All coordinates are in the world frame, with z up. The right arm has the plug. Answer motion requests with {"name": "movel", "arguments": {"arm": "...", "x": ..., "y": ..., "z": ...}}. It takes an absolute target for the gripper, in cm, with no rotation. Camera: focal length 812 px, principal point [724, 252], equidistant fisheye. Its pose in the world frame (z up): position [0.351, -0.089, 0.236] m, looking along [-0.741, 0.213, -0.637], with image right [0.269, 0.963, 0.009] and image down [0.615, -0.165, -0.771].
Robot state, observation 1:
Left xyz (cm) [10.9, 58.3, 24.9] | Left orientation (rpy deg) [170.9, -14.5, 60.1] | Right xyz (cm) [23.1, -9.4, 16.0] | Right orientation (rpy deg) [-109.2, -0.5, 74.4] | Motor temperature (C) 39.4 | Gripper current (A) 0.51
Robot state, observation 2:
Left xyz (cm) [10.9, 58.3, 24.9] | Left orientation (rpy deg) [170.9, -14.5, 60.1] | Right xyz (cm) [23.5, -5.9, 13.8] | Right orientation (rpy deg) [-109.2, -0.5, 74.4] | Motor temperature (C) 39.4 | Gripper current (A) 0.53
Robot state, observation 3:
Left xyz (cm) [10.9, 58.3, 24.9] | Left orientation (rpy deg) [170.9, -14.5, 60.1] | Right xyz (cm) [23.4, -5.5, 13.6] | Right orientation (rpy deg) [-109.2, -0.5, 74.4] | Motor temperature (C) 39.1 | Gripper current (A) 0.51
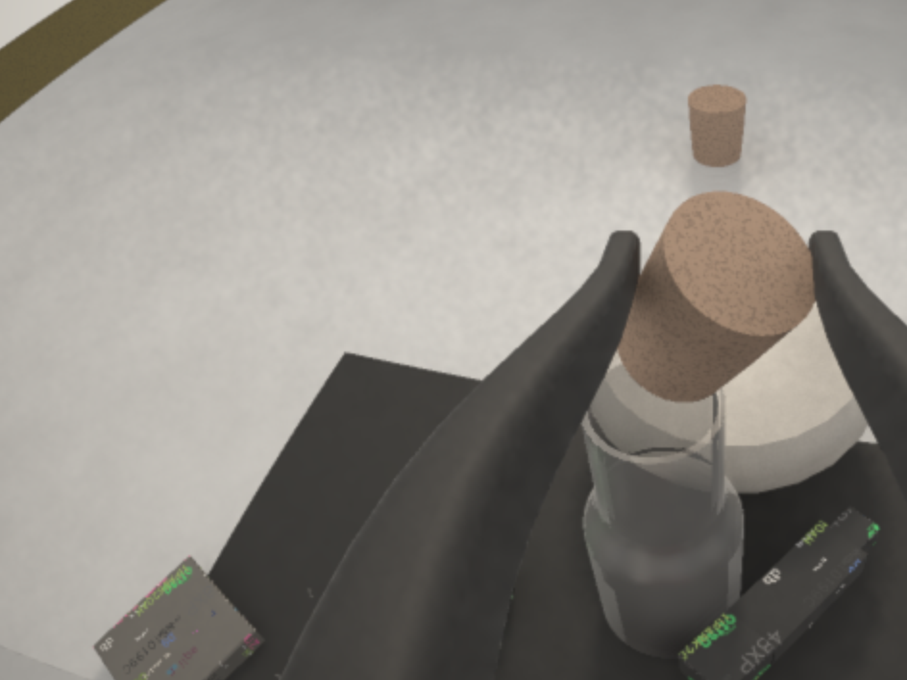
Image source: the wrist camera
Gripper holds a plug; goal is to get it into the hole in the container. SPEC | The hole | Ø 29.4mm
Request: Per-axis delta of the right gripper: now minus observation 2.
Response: [-0.1, 0.4, -0.2]
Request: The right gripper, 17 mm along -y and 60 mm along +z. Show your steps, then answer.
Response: Now at [23.4, -5.5, 13.6]
Move by [0.0, -1.7, 6.0]
x: 23.4 + 0.0 = 23.4
y: -5.5 - 1.7 = -7.2
z: 13.6 + 6.0 = 19.6
Answer: {"name": "movel", "arguments": {"arm": "right", "x": 23.4, "y": -7.2, "z": 19.6}}
